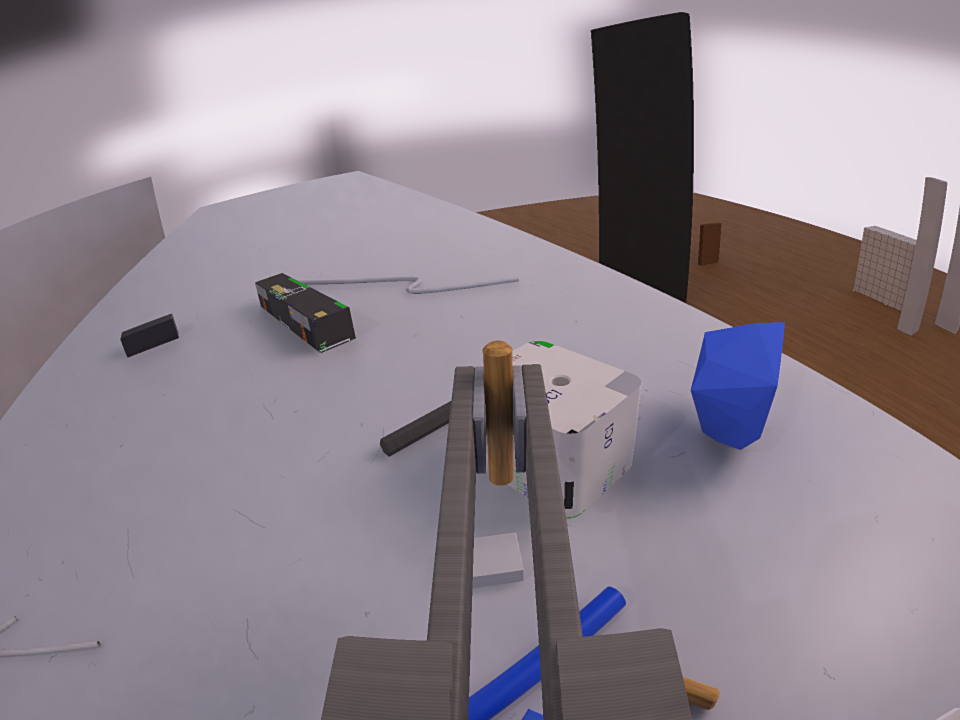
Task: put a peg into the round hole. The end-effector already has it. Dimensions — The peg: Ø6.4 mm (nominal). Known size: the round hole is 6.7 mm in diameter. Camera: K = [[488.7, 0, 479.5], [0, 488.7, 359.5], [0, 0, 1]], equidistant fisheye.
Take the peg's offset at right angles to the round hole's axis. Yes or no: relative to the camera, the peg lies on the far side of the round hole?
No
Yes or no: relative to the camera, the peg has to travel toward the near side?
No
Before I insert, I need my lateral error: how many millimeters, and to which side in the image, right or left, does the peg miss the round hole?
18.7 mm, left
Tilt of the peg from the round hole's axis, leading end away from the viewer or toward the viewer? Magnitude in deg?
2 degrees away
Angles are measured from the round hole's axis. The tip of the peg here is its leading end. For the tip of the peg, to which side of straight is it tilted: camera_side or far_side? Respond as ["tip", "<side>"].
["tip", "far_side"]
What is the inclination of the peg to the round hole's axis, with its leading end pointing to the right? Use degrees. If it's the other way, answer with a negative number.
-2
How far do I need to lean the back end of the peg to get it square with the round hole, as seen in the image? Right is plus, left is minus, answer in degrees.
-2°
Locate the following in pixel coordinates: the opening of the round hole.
(560, 380)
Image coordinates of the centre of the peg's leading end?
(501, 479)
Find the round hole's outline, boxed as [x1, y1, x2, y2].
[551, 375, 569, 385]
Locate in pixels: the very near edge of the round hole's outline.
(560, 385)
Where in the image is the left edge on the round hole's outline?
(551, 380)
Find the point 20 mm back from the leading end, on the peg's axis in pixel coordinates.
(499, 419)
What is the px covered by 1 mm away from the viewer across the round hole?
1.4
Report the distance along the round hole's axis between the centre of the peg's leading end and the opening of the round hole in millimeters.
6.0 mm
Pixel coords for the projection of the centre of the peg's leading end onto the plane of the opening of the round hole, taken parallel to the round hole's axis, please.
(502, 495)
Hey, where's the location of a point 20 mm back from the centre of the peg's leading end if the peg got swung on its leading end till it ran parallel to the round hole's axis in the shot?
(496, 417)
